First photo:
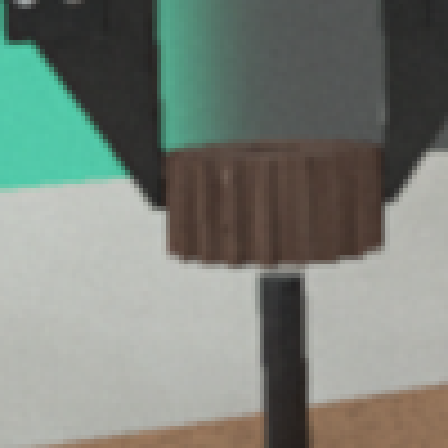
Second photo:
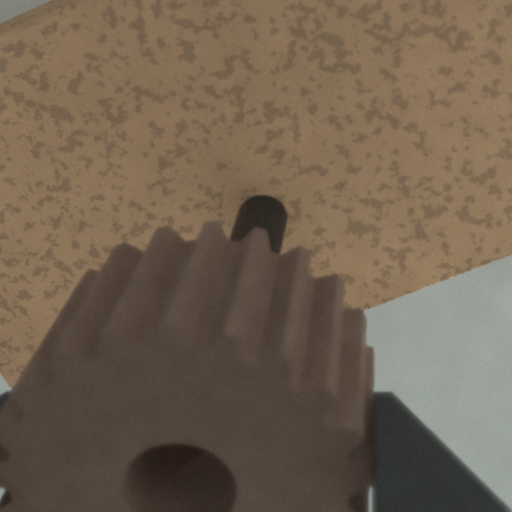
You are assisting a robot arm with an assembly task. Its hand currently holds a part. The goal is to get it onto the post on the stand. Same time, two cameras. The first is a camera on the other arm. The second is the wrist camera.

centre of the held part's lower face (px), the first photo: (275, 247)
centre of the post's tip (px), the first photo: (281, 275)
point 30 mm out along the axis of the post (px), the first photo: (274, 105)
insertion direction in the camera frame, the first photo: [0.03, 0.98, 0.22]
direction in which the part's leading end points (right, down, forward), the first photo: [0.03, 0.97, 0.23]
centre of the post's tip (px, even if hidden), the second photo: (224, 357)
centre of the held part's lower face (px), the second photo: (217, 359)
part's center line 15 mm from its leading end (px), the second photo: (185, 468)
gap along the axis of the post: 5.7 mm
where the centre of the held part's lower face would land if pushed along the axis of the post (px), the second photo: (226, 326)
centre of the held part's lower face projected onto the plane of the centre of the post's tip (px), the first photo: (277, 280)

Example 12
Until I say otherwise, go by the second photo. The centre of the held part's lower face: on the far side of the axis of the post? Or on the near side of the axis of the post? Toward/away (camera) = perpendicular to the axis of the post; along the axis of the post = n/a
near side

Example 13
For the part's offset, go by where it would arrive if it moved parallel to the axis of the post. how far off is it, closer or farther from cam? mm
closer, 4.8 mm

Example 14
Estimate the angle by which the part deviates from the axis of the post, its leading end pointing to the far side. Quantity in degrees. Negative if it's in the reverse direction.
+0.6

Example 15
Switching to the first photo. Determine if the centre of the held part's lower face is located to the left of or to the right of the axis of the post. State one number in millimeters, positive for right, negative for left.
-0.7

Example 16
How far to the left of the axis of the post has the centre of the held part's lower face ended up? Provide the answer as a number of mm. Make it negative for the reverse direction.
+0.7
